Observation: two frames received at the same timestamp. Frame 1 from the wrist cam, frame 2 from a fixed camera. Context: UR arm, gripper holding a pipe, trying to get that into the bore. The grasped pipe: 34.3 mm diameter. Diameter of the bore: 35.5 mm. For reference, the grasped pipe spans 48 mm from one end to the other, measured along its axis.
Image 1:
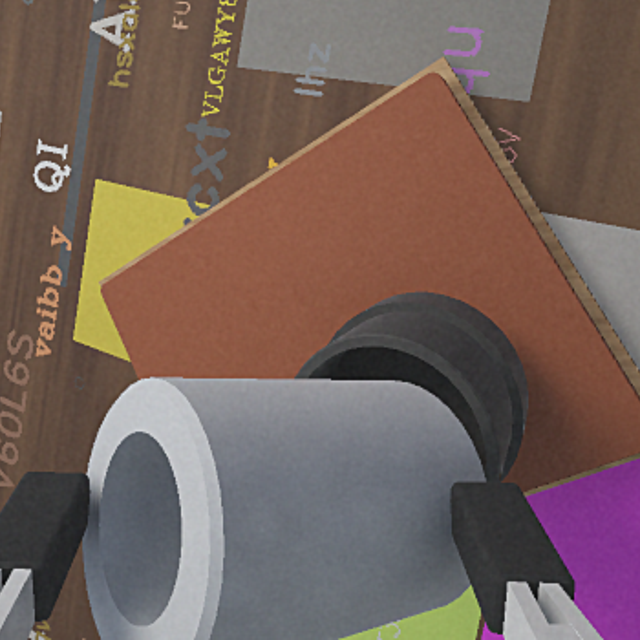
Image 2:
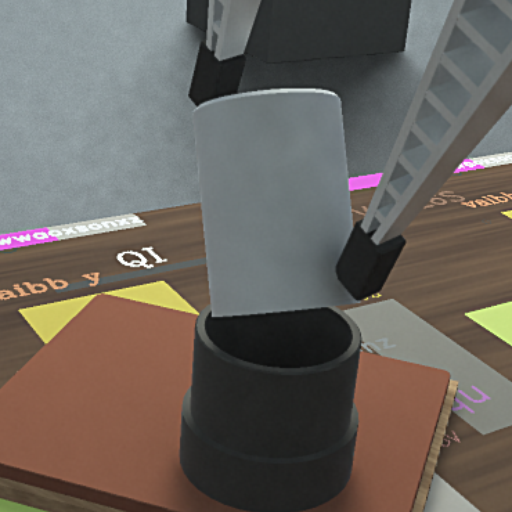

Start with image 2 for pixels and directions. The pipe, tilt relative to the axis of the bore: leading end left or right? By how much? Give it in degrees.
right, 11 degrees
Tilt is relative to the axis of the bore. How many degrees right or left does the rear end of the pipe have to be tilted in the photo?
11° right.
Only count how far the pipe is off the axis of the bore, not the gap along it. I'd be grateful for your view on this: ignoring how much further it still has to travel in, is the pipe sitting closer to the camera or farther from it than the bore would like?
closer
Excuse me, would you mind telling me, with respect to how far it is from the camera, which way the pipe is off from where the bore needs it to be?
Too near the camera
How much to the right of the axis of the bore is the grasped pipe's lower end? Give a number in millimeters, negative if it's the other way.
+1.3
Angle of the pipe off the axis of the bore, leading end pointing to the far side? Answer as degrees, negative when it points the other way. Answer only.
-27
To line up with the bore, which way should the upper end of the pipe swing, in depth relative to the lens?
Toward the lens
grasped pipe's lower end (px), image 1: (398, 488)
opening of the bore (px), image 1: (382, 444)
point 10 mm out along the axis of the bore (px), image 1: (366, 466)
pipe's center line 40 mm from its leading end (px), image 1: (191, 516)
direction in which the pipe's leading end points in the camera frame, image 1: [0.79, 0.18, 0.59]
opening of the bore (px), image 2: (278, 328)
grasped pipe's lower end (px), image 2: (286, 309)
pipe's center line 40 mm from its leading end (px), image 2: (269, 136)
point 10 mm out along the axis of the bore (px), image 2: (282, 291)
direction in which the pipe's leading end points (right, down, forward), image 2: [0.10, 1.00, -0.02]
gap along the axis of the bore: 8.5 mm
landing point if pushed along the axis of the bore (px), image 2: (283, 341)
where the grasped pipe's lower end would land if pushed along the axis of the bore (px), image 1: (410, 468)
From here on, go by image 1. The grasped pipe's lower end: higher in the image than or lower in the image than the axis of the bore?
lower
